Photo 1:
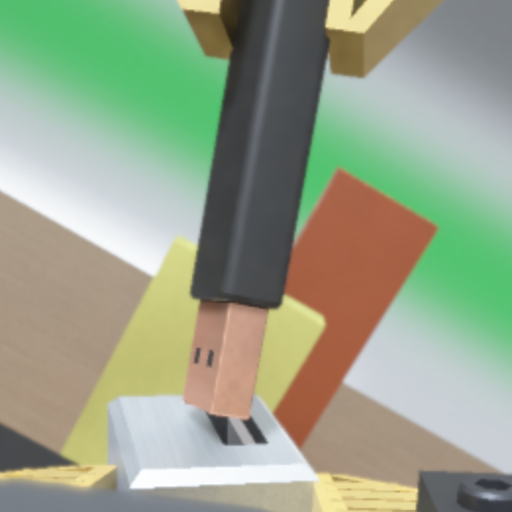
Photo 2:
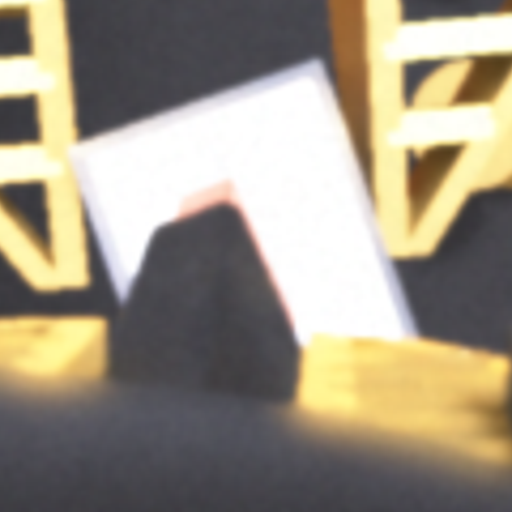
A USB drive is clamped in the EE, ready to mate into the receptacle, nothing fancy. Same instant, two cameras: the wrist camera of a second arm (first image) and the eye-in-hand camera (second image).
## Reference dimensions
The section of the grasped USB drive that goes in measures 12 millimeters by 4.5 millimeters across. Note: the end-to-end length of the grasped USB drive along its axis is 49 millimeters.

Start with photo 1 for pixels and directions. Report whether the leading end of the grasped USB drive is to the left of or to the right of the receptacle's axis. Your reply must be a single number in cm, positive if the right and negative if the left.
-0.24
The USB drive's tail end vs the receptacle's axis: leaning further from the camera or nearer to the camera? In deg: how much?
16° further
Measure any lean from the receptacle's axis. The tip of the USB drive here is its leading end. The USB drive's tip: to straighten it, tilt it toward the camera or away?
Away, by 16°.
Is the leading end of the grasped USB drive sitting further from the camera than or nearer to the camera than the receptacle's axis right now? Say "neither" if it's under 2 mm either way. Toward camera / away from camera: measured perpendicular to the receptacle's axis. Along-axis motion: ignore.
nearer
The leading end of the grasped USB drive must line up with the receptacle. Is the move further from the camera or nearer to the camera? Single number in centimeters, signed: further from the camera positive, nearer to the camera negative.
0.25
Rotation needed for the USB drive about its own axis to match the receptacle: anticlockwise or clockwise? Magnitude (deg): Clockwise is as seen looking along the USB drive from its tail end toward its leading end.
4° clockwise
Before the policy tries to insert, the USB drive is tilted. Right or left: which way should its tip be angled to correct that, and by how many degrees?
Right, 8 degrees
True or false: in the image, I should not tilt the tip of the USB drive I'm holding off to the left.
True
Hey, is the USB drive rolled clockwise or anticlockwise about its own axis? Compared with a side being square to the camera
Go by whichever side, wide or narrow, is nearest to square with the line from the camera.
anticlockwise
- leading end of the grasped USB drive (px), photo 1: (214, 410)
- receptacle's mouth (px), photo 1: (234, 425)
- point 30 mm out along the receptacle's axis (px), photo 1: (247, 152)
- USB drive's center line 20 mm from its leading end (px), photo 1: (245, 230)
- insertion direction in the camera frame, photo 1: [-0.04, 0.92, 0.39]
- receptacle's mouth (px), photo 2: (209, 295)
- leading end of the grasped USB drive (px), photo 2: (239, 257)
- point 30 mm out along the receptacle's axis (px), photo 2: (226, 302)
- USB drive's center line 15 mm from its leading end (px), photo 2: (228, 321)
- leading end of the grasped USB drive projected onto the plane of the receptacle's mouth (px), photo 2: (237, 257)
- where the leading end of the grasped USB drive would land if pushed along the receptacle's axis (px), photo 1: (213, 431)
